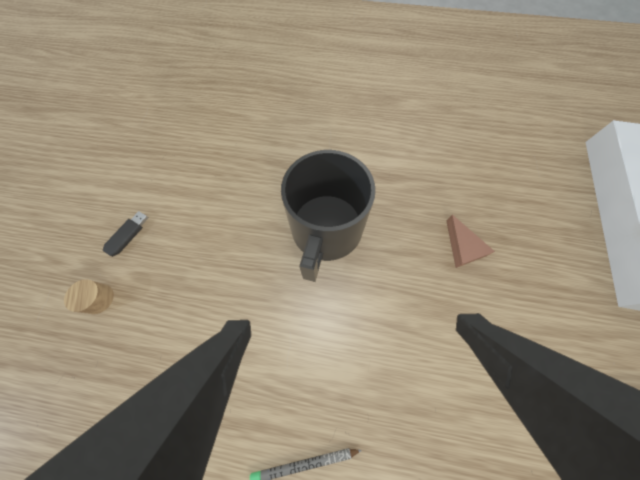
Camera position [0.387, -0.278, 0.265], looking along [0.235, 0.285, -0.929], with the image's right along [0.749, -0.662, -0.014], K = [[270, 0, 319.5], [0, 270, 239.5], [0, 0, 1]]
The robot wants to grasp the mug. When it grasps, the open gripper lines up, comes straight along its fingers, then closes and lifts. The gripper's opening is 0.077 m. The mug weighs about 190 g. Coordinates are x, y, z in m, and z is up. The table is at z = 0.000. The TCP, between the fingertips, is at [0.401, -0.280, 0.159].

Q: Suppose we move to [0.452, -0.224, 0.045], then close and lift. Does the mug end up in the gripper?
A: Yes

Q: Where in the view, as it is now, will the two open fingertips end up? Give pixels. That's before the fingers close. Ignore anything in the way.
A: [293, 246] and [381, 243]
